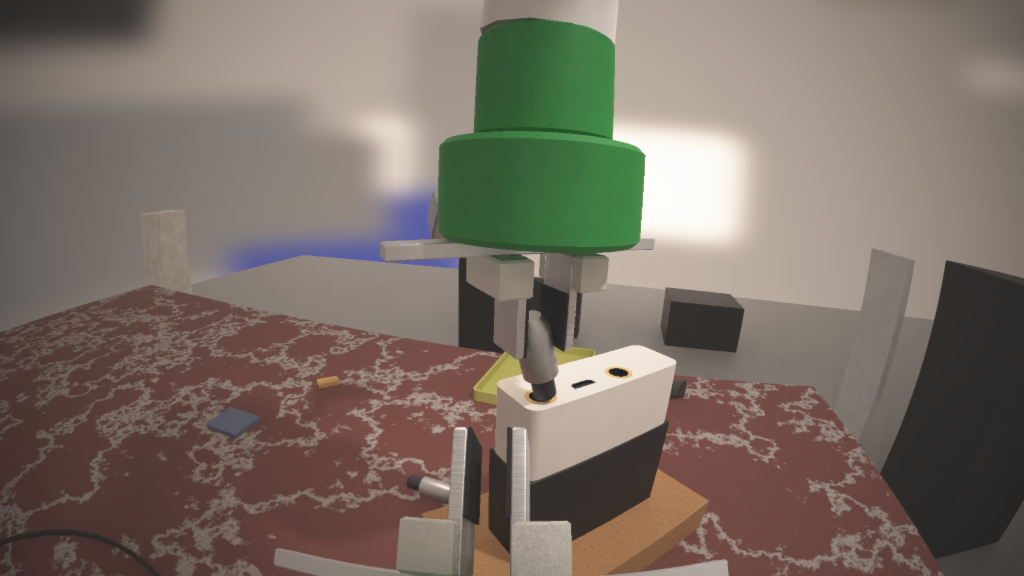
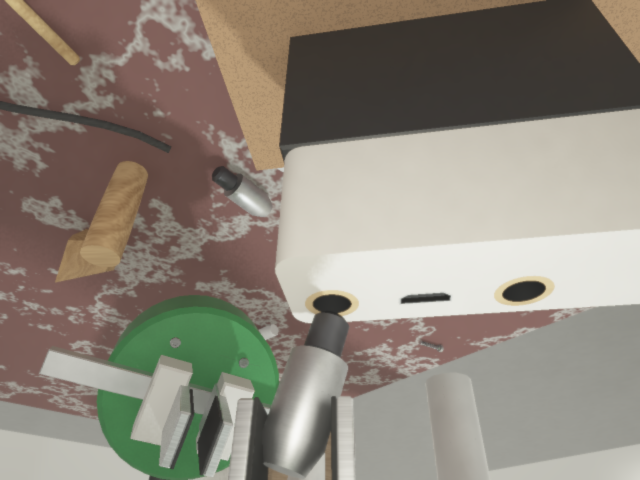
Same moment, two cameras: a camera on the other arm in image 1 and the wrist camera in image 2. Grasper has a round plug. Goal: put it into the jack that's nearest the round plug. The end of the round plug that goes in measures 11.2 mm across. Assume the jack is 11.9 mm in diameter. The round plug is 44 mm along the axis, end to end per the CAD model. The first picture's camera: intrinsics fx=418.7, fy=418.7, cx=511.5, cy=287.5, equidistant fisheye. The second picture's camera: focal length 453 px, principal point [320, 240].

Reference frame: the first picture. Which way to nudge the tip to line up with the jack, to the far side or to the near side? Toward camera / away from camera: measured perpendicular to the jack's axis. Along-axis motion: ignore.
Far side

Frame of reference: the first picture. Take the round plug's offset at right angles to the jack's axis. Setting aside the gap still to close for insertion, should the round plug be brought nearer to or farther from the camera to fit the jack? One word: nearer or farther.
farther

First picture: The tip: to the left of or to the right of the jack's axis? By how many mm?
2.4 mm right

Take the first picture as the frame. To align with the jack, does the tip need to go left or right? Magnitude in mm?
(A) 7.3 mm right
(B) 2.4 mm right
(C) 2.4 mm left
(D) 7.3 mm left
C

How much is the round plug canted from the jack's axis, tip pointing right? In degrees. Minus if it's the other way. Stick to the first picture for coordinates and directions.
13.2

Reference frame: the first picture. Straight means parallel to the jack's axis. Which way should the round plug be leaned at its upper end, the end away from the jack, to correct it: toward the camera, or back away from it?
Back away from it

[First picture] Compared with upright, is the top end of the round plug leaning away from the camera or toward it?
toward

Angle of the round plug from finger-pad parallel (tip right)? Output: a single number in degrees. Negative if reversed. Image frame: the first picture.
16.5
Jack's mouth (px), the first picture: [540, 396]
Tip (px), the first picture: [545, 396]
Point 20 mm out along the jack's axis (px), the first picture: [543, 359]
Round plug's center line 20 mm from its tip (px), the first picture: [538, 362]
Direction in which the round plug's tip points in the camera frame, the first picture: [0.21, 0.91, 0.37]
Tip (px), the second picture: [332, 317]
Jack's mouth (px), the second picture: [332, 304]
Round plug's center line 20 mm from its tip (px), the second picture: [313, 379]
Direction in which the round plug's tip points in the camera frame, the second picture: [0.29, -0.78, 0.56]
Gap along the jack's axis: 2.2 mm
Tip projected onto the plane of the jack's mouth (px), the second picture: [332, 311]
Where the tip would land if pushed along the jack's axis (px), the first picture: [545, 400]

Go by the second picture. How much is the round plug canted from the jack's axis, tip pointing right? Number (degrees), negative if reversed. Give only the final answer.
16.4

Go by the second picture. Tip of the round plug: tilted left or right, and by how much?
Right by 16.4°
